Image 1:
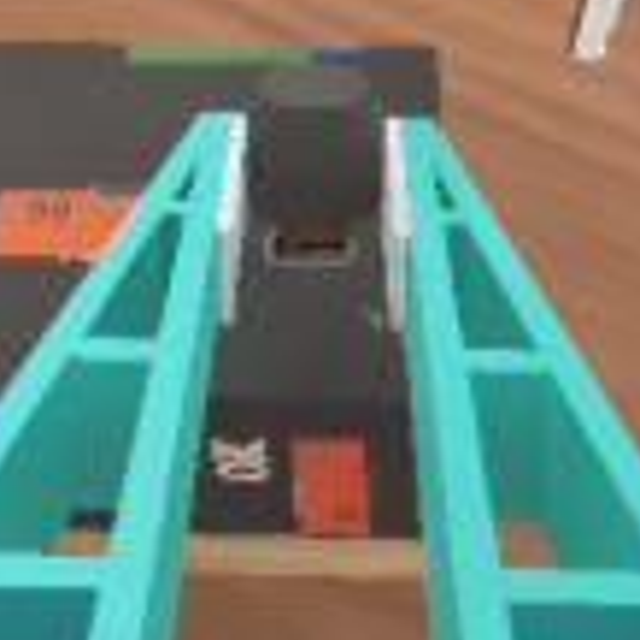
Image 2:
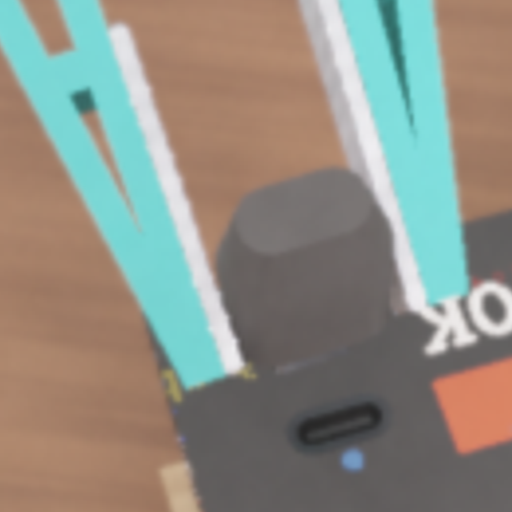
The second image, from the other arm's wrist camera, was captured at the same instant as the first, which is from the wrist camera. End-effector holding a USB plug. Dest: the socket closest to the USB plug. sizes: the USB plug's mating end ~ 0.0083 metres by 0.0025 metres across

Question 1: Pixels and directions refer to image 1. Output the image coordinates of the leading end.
[317, 234]
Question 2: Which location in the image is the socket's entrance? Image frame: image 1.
[309, 246]
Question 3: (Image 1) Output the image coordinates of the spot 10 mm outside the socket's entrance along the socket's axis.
[304, 200]
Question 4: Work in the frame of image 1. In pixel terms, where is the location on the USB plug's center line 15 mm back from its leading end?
[314, 145]
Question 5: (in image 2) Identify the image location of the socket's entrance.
[339, 424]
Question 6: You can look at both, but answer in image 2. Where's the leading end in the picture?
[310, 352]
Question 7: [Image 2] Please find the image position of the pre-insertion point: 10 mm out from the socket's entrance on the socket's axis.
[337, 370]
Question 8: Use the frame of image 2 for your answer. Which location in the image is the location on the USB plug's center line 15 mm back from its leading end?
[306, 271]
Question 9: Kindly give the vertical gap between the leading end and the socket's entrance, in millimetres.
9
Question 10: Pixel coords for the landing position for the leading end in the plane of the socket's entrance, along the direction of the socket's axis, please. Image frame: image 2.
[314, 398]
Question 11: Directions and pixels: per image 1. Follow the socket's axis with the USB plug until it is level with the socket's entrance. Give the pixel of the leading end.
[321, 273]
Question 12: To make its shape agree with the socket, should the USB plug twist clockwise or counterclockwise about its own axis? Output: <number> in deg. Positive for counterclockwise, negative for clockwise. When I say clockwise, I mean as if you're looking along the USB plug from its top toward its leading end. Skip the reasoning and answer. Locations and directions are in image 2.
-1
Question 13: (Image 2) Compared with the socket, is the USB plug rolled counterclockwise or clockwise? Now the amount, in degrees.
1° counterclockwise
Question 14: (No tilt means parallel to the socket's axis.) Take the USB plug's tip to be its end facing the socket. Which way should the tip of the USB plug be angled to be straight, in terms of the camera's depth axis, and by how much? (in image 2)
Toward the camera, 6°
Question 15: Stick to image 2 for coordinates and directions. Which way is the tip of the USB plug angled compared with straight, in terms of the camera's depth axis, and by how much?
Away from the camera, 6°
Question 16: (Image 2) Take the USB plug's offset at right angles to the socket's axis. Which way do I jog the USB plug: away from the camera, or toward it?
toward
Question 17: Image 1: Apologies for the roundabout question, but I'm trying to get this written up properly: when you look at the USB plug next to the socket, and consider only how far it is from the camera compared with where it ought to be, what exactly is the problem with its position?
It's too close to the camera
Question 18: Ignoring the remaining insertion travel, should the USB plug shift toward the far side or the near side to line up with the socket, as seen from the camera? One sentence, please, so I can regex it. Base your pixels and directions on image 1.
It should shift toward the far side.
